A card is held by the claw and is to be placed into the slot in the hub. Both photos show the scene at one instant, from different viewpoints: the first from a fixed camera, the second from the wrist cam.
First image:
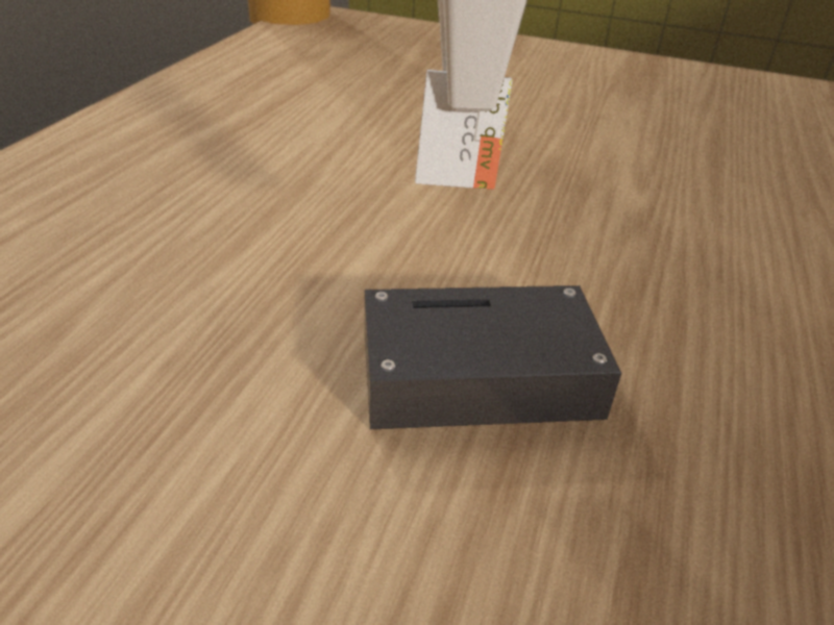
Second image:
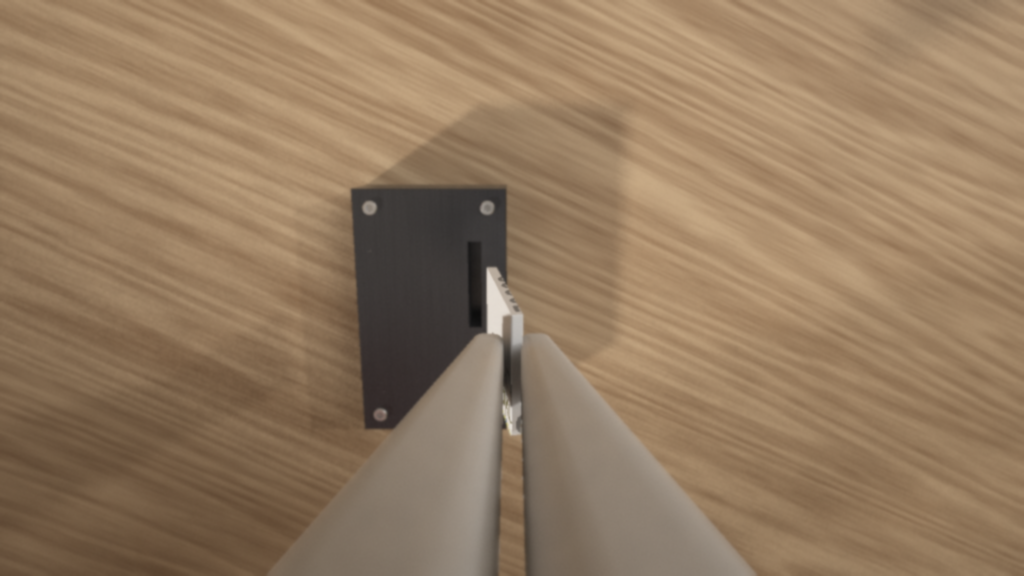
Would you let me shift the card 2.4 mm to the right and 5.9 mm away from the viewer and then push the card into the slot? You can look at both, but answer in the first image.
No. That move goes the wrong way. Swing the card's back end 2.6 deg to the left and 10.7 deg toward the viewer, pivoting on its leading end. Move the card 2.4 mm to the right and 5.9 mm toward the viewer. Then slide it straight in.
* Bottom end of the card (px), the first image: (454, 185)
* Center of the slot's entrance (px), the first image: (451, 303)
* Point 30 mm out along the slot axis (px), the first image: (459, 224)
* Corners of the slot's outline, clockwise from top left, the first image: (411, 300), (489, 299), (491, 306), (412, 308)
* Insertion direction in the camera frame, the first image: [-0.05, 0.78, 0.62]
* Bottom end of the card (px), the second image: (491, 317)
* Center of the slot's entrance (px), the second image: (474, 285)
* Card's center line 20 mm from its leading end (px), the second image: (505, 351)
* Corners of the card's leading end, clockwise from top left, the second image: (486, 267), (496, 267), (496, 364), (487, 365)
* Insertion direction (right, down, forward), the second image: [0.00, -0.22, 0.97]
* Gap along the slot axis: 39.8 mm
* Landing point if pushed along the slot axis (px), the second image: (496, 281)
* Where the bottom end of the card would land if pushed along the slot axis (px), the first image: (445, 292)

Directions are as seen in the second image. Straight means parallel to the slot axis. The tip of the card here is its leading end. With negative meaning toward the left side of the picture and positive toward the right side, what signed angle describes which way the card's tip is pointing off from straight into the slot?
-10.0°

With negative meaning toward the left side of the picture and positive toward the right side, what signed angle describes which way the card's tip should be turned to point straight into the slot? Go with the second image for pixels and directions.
+10.0°
